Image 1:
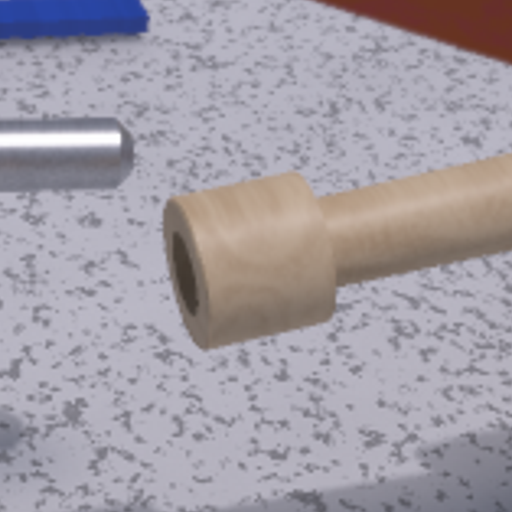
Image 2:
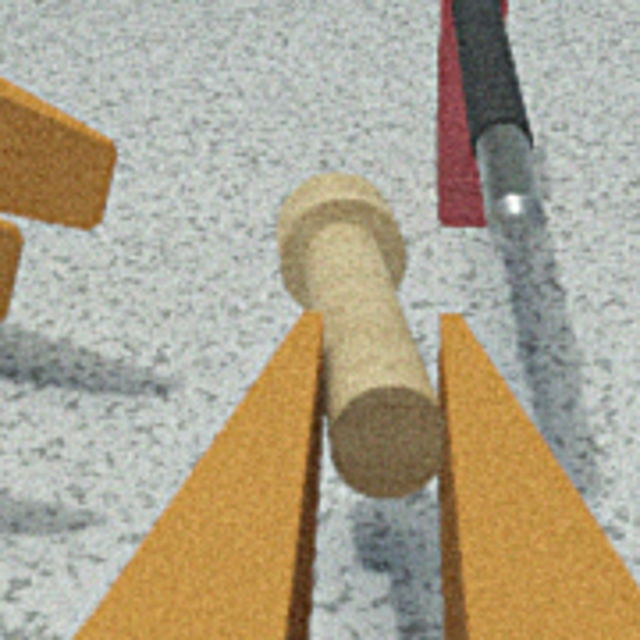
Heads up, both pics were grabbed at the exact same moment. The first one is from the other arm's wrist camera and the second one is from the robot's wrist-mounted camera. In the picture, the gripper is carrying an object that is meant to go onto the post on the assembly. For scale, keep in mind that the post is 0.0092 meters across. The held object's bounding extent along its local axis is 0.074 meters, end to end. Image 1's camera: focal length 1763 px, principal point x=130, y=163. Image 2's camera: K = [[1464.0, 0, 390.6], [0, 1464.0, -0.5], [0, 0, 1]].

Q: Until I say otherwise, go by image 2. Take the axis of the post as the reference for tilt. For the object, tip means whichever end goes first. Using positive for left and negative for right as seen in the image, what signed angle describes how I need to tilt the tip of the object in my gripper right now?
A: -7°
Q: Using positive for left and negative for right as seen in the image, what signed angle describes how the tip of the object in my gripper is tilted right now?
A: 7°
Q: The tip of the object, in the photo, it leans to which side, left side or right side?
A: left
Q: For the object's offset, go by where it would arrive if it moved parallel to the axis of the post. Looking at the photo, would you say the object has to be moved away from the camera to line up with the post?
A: Yes
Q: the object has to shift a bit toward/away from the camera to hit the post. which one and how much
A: away, 2.1 mm
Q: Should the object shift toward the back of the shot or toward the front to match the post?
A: Toward the back
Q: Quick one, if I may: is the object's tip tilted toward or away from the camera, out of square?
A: Away
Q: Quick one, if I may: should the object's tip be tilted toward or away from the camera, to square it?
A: Toward
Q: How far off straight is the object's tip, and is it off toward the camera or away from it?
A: 8°, away from the camera
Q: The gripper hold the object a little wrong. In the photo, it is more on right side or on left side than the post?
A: Left side
